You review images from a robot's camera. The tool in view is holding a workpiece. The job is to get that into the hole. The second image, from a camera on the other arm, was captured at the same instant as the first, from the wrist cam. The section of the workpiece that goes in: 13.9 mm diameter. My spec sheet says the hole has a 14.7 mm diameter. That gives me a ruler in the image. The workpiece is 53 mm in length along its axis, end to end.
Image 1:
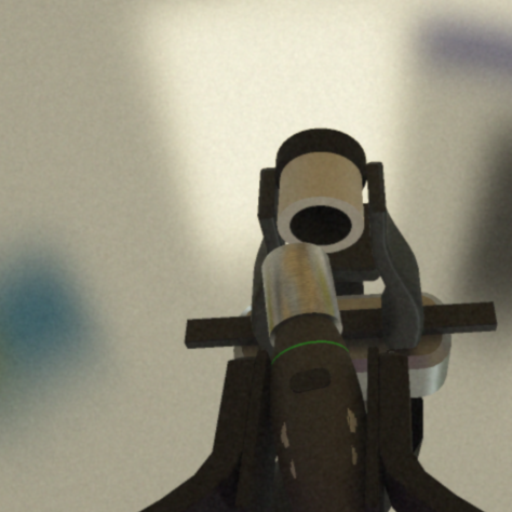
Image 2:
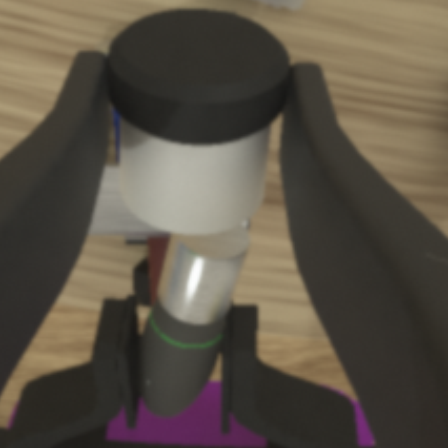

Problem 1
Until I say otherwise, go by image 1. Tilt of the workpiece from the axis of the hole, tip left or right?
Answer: left
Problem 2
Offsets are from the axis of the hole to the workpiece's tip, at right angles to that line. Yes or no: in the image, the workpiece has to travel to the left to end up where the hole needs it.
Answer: No
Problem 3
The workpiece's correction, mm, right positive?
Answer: 5.5 mm
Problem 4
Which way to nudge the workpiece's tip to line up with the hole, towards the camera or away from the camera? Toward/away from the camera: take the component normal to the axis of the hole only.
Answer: away
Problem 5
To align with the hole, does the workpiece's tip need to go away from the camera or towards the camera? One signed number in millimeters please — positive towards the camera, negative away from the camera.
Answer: -12.7
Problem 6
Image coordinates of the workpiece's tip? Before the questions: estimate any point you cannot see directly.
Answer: (295, 263)
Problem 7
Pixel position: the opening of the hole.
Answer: (320, 226)
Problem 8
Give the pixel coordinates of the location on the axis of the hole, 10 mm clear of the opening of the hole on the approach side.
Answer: (320, 258)
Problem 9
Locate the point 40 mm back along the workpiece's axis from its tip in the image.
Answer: (324, 450)
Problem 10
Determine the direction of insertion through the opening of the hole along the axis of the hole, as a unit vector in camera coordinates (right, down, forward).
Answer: [-0.05, -0.72, 0.69]
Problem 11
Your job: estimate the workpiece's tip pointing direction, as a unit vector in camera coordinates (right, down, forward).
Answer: [-0.20, -0.71, 0.68]
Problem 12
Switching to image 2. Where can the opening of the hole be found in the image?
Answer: (192, 186)
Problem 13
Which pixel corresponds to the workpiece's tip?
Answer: (212, 232)
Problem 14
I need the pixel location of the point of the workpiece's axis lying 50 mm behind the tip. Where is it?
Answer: (166, 393)
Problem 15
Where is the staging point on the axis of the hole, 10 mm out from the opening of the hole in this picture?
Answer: (189, 236)
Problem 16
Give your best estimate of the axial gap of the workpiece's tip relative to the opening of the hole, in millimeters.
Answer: 21.1 mm
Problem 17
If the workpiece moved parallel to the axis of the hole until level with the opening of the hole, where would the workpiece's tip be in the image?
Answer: (219, 136)
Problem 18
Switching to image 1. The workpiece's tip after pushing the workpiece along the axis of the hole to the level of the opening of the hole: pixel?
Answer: (298, 189)
